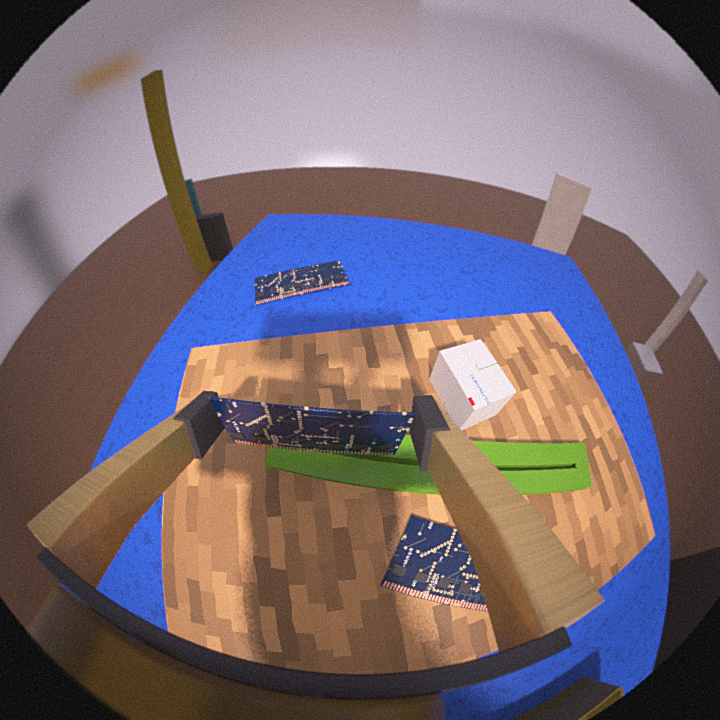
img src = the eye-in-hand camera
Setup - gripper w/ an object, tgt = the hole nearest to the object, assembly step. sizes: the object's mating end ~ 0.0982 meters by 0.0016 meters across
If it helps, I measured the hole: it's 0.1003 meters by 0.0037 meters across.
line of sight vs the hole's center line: 16°
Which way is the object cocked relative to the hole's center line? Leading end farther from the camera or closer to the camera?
closer
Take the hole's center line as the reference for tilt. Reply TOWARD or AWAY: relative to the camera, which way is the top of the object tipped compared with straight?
AWAY
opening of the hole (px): (368, 456)
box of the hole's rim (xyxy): [290, 440, 447, 467]
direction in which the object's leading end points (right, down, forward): [-0.11, 0.71, 0.69]
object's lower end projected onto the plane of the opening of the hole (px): (314, 454)
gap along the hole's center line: 8 mm
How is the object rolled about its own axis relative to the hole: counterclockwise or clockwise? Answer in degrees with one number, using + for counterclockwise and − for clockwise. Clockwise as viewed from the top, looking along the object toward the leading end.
9
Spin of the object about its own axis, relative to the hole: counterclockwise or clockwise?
counterclockwise
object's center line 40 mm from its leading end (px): (309, 416)
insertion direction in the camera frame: [0.00, 0.64, 0.77]
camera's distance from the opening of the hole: 17.1 cm
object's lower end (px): (312, 450)
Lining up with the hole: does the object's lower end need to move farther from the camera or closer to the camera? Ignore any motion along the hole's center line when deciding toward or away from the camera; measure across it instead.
closer
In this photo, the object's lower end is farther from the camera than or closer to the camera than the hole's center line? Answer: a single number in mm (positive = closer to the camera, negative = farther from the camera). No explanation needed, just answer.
-8
